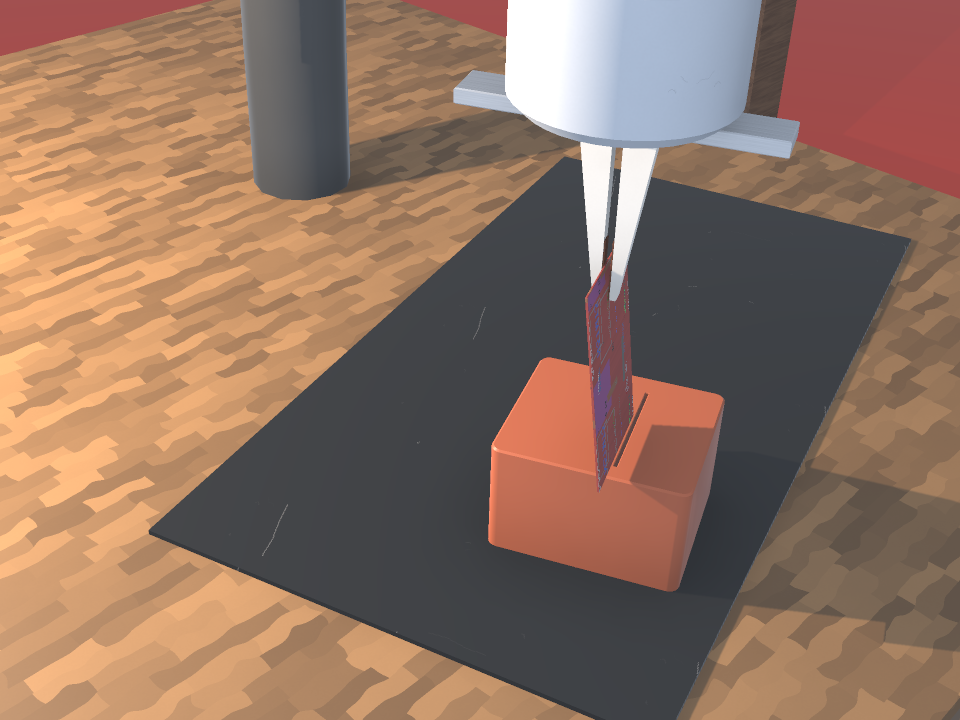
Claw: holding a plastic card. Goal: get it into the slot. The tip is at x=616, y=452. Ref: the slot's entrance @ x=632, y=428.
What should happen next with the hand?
Tilt the plastic card's tail end 7° right, pivoting on its tip. Shift the plastic card 5 mm right and 23 mm to the far side. Then slide it straight in.
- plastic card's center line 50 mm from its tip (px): x=610, y=346
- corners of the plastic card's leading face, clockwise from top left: x=630, y=416, x=632, y=417, x=600, y=490, x=598, y=490
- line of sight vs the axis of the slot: 53°
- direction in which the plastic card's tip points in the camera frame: [0.10, 0.85, 0.52]
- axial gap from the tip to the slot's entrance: 4 mm
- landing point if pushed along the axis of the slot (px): x=615, y=460
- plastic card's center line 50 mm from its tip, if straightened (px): x=627, y=349
